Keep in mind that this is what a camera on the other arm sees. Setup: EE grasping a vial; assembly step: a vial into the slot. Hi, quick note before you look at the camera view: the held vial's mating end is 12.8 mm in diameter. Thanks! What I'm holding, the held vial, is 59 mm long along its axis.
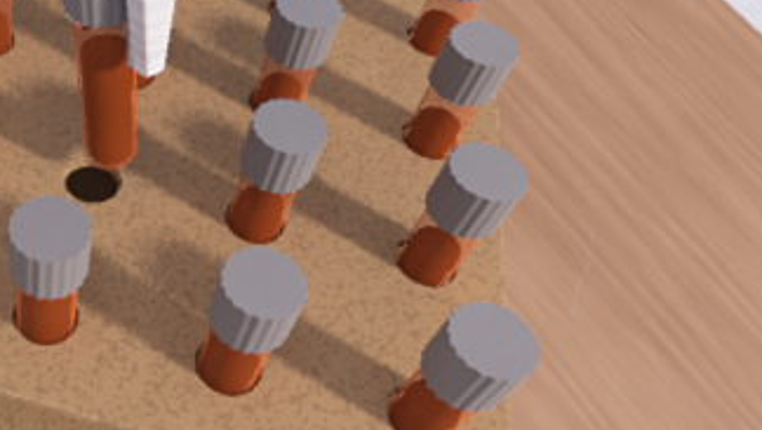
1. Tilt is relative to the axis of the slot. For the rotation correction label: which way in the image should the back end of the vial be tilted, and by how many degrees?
Right, 7°
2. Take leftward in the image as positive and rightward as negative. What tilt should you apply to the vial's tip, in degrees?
7°
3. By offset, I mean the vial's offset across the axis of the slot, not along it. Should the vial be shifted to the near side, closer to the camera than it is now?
Yes
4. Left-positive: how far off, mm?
-4 mm
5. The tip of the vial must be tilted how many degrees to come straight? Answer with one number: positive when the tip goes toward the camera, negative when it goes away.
+2°
